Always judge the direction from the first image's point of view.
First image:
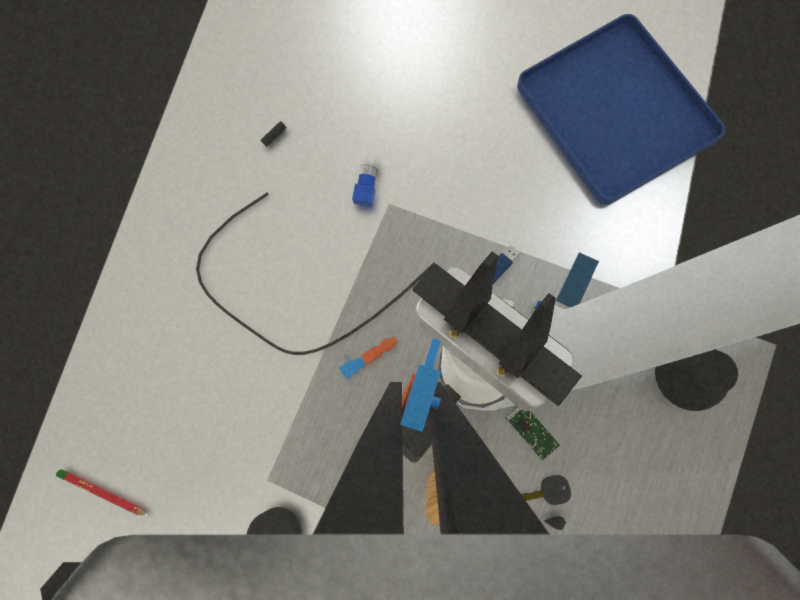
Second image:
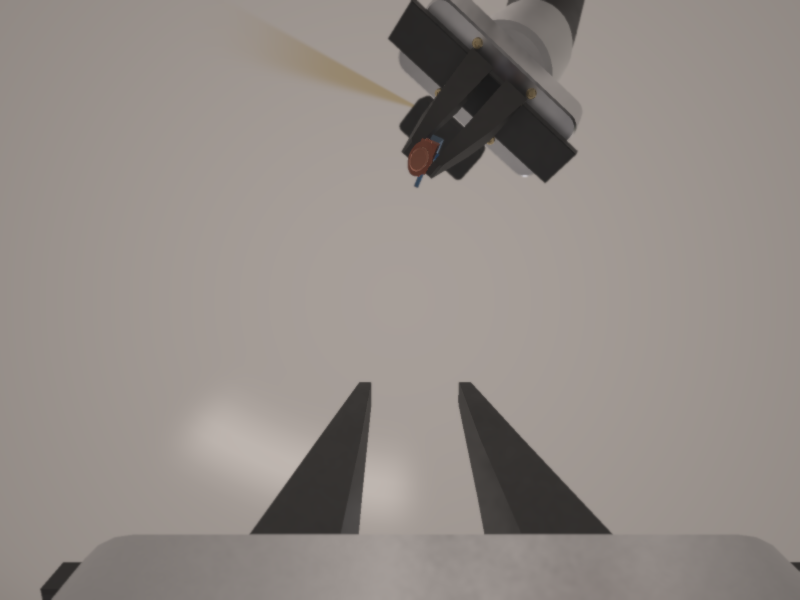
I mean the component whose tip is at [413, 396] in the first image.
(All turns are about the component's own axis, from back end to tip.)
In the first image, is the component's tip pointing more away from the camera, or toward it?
away
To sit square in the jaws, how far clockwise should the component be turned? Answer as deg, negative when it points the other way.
-18
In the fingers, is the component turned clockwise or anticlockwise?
clockwise
